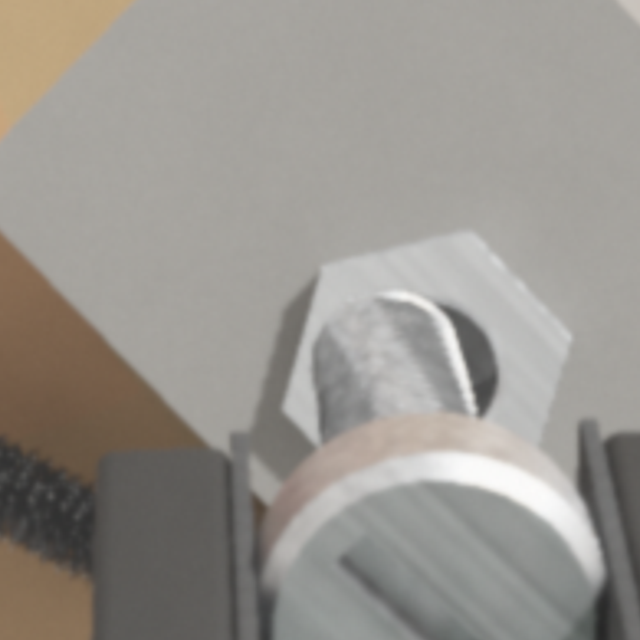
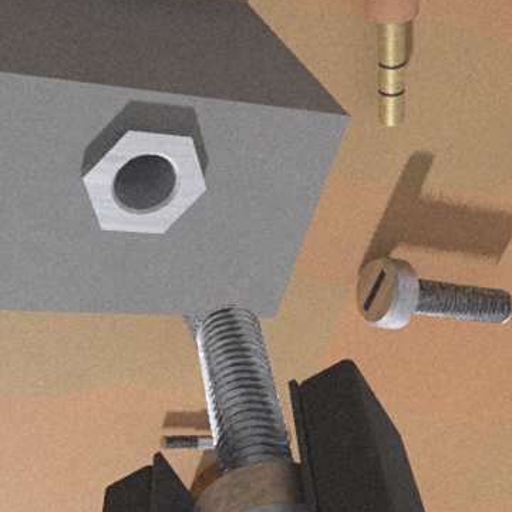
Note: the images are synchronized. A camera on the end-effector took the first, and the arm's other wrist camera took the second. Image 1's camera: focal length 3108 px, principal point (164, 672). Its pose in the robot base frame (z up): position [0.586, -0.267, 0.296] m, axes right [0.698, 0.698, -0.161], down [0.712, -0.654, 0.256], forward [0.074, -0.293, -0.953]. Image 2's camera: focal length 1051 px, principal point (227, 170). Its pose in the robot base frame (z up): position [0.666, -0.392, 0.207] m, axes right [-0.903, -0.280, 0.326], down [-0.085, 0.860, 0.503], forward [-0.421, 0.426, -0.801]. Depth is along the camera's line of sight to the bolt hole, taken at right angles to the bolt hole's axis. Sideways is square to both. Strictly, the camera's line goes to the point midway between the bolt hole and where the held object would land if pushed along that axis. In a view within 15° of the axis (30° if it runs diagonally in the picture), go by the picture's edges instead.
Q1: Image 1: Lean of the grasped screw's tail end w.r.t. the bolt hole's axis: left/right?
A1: Right
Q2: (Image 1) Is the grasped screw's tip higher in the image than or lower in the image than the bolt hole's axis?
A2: Higher
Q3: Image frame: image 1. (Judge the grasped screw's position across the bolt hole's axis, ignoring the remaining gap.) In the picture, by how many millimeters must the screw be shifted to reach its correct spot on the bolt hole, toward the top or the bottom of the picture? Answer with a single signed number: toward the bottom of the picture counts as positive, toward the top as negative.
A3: +7 mm
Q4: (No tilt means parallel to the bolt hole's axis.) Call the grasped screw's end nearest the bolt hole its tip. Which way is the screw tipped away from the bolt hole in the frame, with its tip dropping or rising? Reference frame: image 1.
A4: rising
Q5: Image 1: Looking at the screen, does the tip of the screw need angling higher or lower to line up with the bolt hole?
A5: Lower
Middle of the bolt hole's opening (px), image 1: (425, 376)
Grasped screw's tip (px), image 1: (384, 359)
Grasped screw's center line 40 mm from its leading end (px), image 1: (426, 589)
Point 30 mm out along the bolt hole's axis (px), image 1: (389, 448)
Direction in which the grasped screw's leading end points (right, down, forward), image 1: [0.01, -0.41, 0.91]
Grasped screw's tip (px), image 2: (228, 329)
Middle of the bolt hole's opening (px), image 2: (146, 184)
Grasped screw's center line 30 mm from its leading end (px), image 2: (257, 472)
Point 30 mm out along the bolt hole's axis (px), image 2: (198, 285)
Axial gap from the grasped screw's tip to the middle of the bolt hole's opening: 34 mm
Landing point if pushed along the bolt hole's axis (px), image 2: (165, 209)
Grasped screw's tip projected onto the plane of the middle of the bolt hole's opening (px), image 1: (426, 287)
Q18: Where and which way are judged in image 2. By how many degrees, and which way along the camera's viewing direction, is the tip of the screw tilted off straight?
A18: 8° away from the camera
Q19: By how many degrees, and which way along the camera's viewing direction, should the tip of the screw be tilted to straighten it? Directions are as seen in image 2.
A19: 8° toward the camera
